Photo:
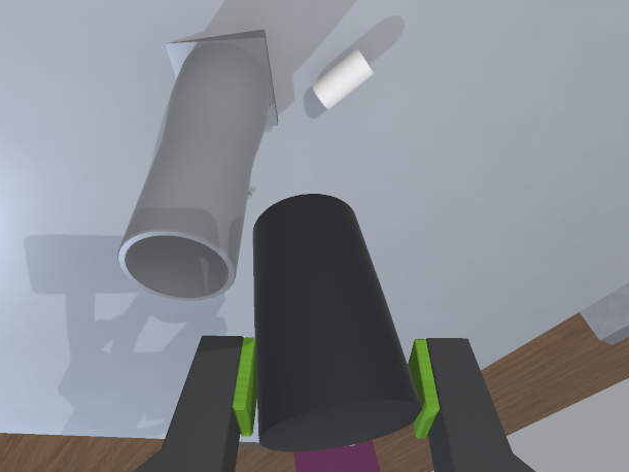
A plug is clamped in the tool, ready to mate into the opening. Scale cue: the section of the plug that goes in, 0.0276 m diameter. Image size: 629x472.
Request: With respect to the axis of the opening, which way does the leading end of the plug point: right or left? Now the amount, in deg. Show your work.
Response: Leading end at [305, 230]
30 mm back along its center line: [326, 346]
If it were straight, that would be at [303, 343]
The difference has a component of 24.6 px right
At about 4.97 px/mm, that's 24.6 / 4.97 = 4.9 mm
Its tail end leans asin(4.9 / 30) = 9° that way, so its leading end points left
Answer: left, 9°
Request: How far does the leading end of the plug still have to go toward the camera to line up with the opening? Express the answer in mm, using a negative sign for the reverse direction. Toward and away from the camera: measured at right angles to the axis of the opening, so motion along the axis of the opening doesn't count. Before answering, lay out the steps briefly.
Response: Leading end at [305, 230], opening at [177, 269]
Gap along the axis ≈ 4.3 mm
Pushed straight in, it lands at [305, 218]
Its miss has a component of 69.7 px toward the camera
Scale that way ≈ 2.46 px/mm
Offset = 69.7 / 2.46 = 28.3 mm
Answer: -28.3
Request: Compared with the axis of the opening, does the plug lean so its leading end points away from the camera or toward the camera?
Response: toward
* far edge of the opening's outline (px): [178, 297]
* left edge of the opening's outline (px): [124, 262]
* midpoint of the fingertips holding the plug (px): [333, 353]
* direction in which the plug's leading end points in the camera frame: [-0.16, -0.79, 0.59]
